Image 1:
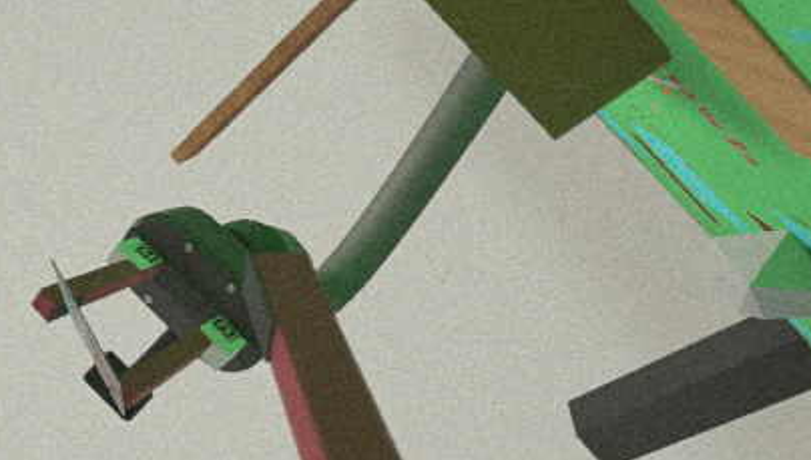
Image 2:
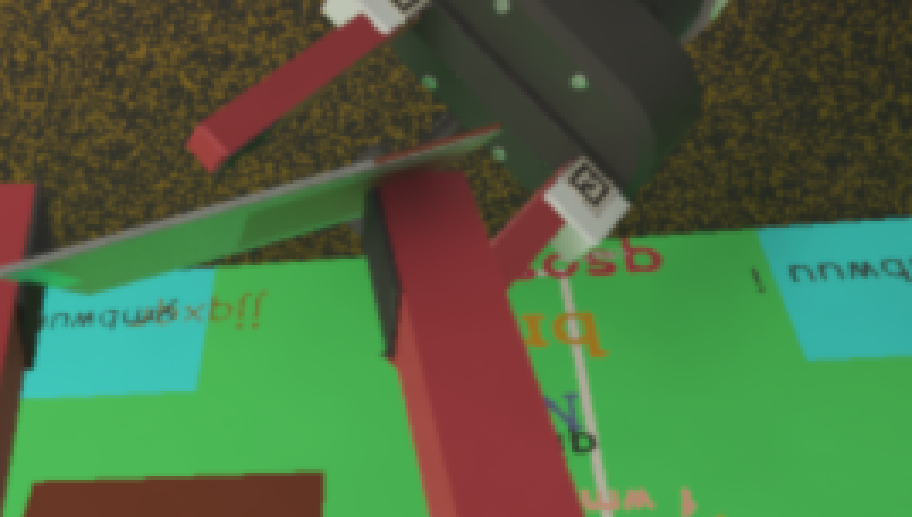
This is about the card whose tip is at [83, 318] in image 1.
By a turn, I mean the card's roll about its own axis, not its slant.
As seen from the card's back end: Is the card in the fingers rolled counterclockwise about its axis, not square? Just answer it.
yes
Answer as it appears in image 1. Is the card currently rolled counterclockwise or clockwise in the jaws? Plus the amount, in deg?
14.6° clockwise
